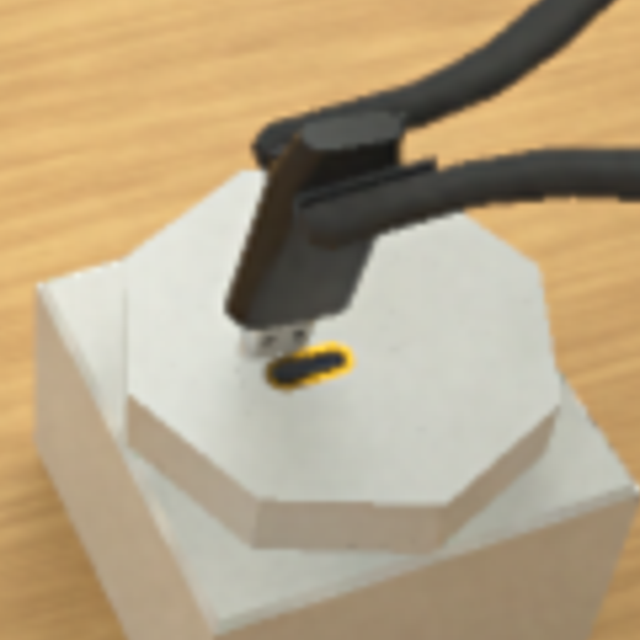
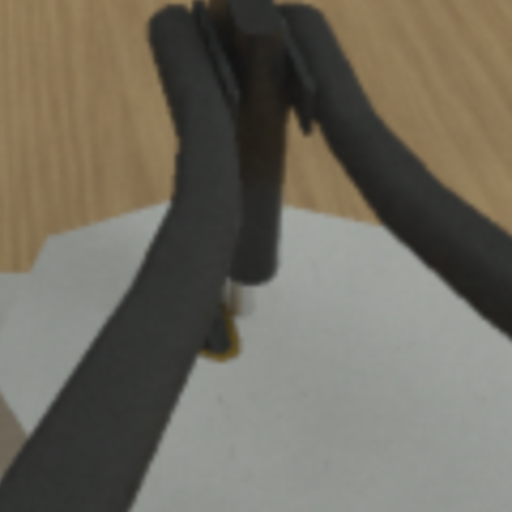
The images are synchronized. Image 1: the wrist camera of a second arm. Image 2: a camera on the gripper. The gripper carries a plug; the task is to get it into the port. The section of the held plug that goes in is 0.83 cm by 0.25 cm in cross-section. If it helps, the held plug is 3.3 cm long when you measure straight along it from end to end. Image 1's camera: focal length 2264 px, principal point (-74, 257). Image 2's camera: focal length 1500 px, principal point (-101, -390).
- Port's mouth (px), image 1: (309, 366)
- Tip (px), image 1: (270, 348)
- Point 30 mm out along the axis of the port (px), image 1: (341, 179)
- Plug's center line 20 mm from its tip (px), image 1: (317, 222)
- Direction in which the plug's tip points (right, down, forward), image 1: [-0.13, 0.67, 0.73]
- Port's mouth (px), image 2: (209, 321)
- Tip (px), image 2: (232, 283)
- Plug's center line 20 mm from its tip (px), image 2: (242, 115)
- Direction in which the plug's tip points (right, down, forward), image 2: [0.04, 0.92, 0.39]
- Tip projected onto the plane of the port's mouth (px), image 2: (232, 295)
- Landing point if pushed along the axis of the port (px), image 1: (269, 356)
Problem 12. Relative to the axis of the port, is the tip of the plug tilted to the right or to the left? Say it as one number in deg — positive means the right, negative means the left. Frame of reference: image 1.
-8
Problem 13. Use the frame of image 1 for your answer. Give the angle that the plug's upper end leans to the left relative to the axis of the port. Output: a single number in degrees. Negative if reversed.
-8
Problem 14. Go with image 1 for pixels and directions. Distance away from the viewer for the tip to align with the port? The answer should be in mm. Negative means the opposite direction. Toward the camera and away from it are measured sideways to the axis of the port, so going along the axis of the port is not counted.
-0.6
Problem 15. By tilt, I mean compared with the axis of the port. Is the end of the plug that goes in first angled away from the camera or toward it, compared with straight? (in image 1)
toward
